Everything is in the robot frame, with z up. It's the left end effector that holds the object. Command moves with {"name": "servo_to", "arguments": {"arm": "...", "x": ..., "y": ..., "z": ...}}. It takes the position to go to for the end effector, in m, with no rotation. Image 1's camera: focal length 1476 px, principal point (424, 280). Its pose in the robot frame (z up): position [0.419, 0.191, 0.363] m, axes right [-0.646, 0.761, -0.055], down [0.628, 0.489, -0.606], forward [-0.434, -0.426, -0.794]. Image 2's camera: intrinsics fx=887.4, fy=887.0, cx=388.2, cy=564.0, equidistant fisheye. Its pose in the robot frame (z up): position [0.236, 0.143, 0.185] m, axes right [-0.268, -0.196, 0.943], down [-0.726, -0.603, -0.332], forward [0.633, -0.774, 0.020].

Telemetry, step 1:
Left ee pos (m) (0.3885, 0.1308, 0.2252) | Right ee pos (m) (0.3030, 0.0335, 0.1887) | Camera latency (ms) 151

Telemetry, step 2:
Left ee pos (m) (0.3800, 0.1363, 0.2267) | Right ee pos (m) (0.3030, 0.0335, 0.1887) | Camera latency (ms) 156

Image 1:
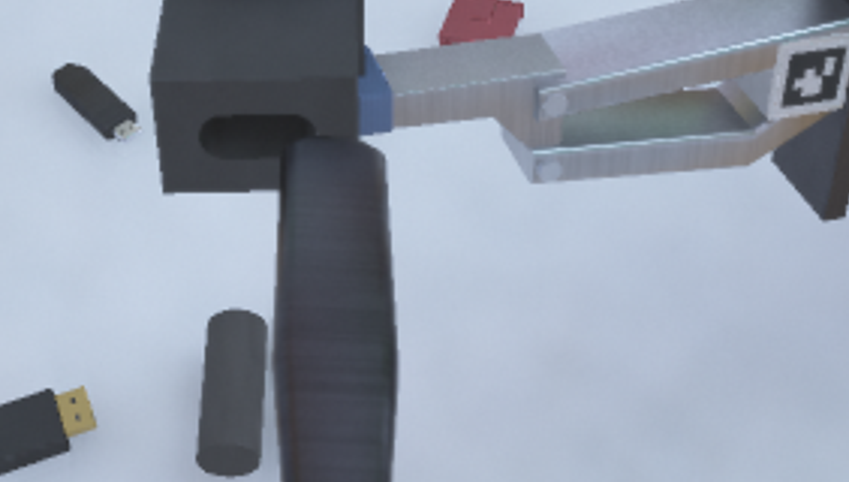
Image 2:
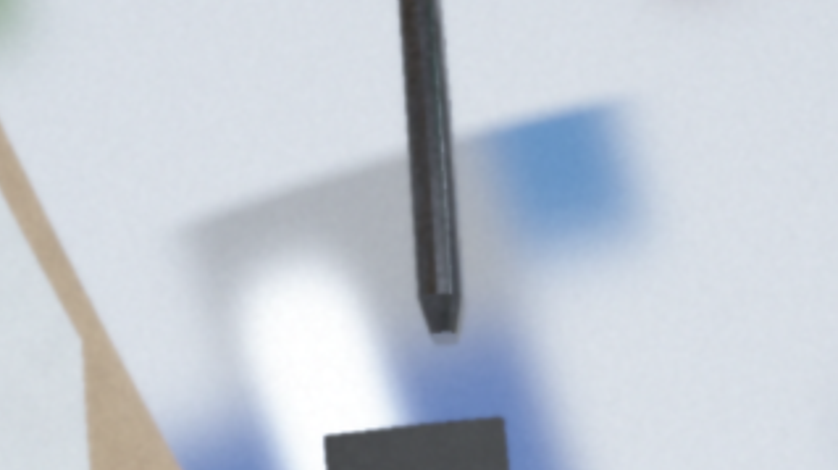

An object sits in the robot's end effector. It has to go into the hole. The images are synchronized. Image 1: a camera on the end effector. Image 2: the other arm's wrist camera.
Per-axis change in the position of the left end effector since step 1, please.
(-0.0085, 0.0055, 0.0015)
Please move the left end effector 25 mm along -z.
{"name": "servo_to", "arguments": {"arm": "left", "x": 0.3800, "y": 0.1363, "z": 0.2017}}
